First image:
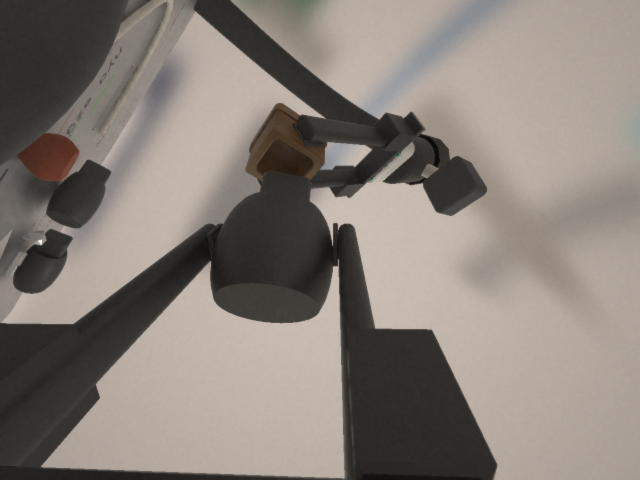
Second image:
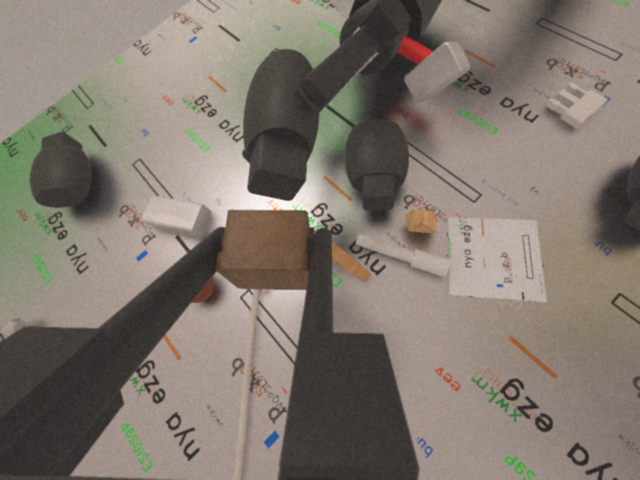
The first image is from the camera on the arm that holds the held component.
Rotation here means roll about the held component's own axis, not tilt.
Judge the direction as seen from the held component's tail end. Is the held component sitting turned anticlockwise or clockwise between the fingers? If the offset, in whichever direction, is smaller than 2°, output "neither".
clockwise
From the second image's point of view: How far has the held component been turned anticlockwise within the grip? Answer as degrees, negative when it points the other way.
14.3
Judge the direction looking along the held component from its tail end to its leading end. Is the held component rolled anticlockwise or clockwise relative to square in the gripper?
clockwise
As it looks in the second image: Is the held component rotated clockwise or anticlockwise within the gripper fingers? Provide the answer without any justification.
anticlockwise
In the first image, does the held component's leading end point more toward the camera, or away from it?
away
